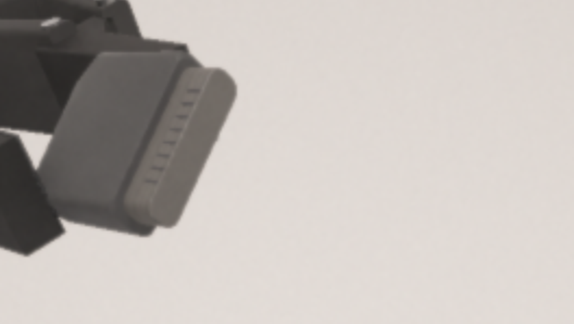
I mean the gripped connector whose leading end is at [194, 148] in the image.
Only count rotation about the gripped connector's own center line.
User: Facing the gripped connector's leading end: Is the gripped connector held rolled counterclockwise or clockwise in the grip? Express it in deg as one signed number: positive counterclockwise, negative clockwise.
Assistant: +31.4
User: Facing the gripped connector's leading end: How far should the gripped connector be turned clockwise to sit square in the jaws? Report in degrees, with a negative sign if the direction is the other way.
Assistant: +31.4
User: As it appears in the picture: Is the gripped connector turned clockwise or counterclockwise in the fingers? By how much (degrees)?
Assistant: counterclockwise, 31.4 deg
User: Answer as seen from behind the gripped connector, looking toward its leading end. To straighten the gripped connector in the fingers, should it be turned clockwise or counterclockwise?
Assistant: counterclockwise
